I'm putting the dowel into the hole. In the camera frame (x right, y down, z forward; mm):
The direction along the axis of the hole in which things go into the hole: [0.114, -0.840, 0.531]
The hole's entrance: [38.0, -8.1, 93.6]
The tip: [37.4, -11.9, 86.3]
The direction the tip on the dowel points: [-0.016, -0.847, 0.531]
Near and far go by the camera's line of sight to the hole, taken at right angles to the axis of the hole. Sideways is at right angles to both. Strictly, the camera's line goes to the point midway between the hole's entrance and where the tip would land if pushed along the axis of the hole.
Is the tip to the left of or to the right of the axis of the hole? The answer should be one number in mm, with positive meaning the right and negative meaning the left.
+2.8

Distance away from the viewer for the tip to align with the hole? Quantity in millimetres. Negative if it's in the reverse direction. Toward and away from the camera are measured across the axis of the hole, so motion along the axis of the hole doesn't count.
+7.7

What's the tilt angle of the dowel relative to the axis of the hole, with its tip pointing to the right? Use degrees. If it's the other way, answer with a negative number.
-6.7
